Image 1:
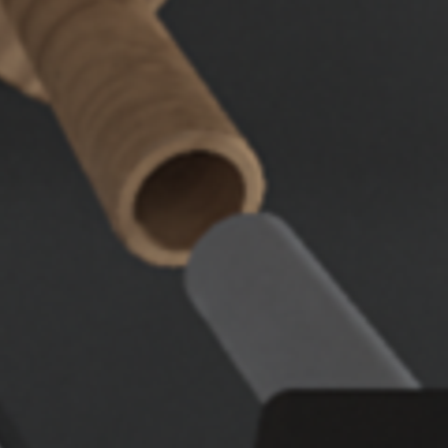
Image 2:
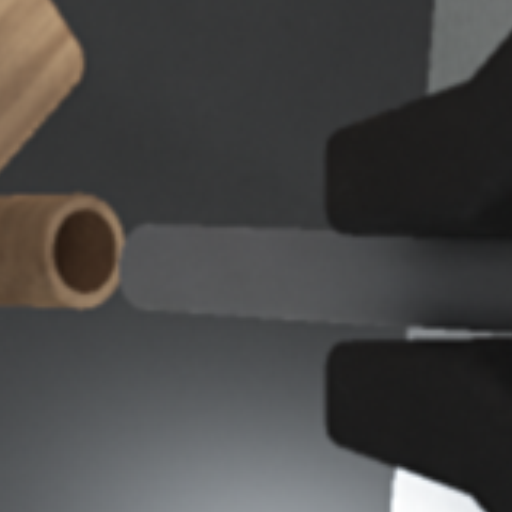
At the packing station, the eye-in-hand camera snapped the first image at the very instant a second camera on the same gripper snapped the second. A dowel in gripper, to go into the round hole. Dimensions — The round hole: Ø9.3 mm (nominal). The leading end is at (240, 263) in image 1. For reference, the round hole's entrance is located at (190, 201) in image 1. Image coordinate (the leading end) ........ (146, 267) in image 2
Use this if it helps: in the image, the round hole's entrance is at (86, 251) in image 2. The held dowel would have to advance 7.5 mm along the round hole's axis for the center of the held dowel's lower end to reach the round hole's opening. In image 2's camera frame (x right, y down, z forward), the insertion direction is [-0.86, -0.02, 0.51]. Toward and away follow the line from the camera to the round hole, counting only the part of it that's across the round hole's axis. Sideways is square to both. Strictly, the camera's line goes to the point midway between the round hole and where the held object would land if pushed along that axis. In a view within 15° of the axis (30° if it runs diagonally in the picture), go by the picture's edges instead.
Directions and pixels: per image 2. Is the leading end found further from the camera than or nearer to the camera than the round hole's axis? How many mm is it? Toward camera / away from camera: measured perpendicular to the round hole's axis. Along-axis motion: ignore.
1.5 mm further

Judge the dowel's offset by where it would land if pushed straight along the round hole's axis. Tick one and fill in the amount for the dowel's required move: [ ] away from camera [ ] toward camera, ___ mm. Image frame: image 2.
Toward camera, 1.5 mm
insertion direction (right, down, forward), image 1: [-0.41, -0.44, 0.80]

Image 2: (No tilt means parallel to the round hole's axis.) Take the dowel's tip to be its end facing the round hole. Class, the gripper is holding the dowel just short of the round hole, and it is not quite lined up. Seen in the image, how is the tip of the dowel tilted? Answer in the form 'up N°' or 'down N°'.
up 2°

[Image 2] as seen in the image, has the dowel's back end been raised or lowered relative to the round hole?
it's been lowered.

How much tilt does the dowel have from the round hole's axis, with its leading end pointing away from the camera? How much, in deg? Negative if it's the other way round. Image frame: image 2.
-4

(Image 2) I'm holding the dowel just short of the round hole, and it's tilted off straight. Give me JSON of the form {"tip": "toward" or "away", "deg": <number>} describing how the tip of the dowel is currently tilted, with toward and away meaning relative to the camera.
{"tip": "toward", "deg": 4}
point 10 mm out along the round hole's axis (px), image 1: (230, 267)
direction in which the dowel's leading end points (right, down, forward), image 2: [-0.90, -0.05, 0.44]
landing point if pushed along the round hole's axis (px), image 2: (96, 266)
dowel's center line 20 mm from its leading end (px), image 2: (305, 275)
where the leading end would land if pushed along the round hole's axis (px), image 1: (210, 214)

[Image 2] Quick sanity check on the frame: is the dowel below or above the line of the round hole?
Below
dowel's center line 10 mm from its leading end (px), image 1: (296, 337)
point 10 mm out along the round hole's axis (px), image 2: (154, 251)
